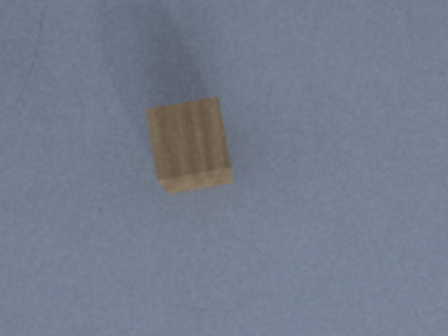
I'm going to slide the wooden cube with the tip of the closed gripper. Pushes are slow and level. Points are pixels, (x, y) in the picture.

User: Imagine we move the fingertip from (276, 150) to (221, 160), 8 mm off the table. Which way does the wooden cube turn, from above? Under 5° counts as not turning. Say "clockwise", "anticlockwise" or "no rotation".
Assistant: clockwise
